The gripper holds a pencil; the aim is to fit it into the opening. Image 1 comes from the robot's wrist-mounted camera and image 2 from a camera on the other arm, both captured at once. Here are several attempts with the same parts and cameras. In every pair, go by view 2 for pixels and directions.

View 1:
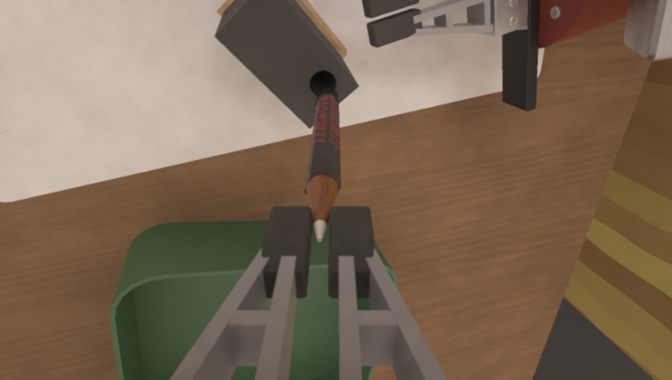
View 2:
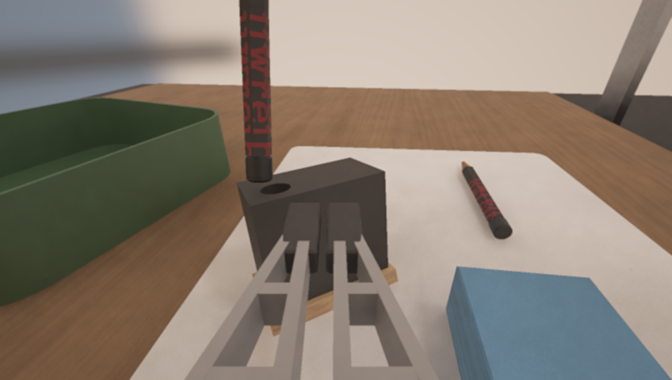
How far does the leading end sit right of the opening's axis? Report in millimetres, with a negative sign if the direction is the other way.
-6

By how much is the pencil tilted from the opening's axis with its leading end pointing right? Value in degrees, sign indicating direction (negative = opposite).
-8.9

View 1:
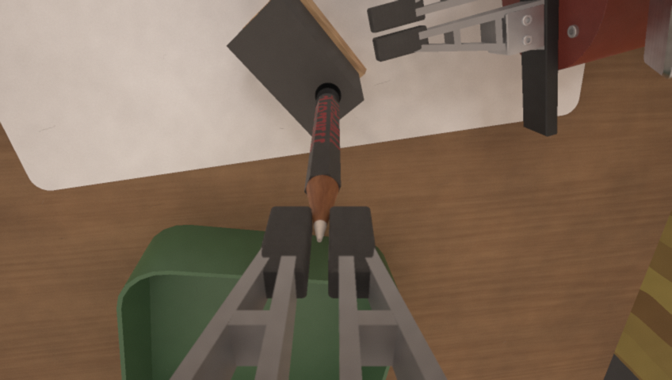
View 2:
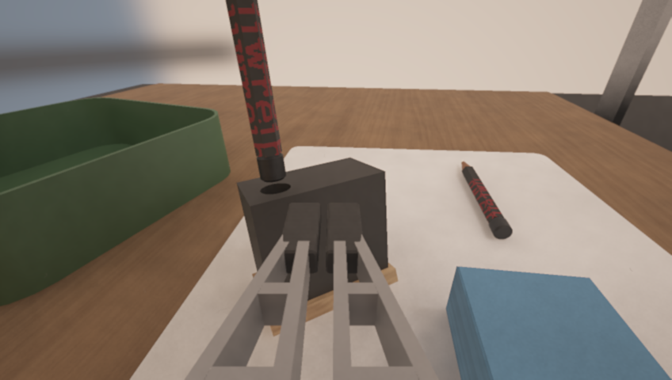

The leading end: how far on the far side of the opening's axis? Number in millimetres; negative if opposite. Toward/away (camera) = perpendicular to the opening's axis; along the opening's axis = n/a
0

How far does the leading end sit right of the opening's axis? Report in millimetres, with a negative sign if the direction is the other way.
0

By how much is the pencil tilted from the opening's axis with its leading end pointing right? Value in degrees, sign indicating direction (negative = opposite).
0.0

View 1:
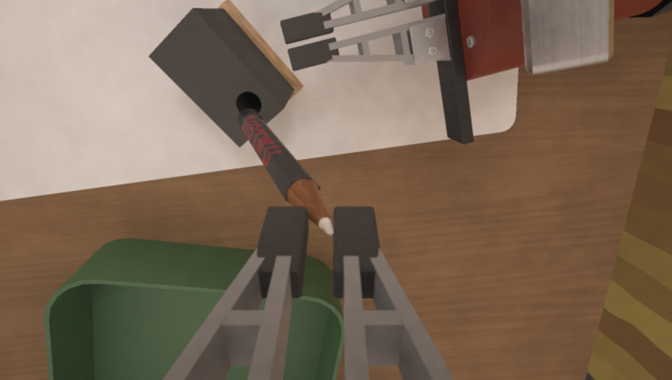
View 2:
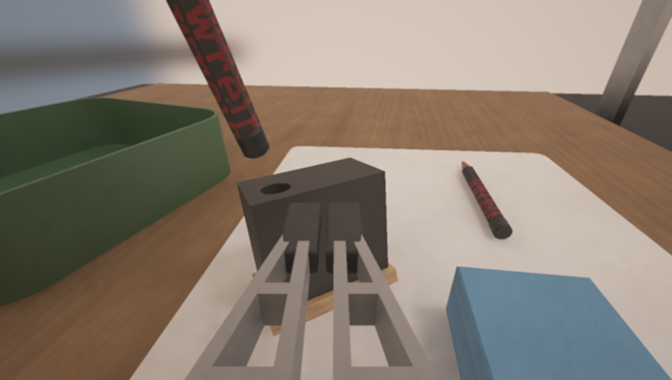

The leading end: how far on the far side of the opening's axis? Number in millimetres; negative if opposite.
-1

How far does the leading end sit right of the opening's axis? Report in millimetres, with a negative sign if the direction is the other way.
-4

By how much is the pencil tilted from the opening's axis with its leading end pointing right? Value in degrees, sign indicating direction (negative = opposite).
11.3

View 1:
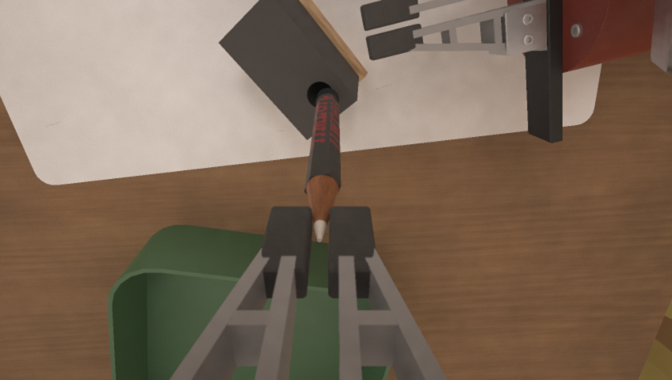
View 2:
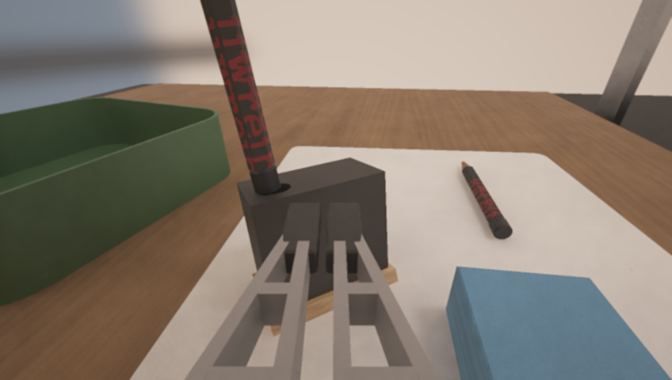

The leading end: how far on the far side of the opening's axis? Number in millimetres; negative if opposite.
-2

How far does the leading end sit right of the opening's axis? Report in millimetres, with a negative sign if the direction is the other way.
-3

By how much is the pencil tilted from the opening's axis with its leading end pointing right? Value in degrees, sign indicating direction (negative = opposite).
3.7
